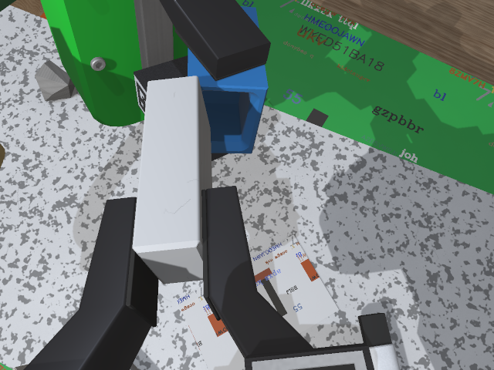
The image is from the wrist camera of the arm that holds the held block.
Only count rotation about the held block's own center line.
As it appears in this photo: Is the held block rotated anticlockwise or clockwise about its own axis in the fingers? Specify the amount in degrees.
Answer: 0 degrees
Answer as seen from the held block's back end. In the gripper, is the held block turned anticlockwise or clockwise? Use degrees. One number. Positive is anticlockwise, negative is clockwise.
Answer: 0
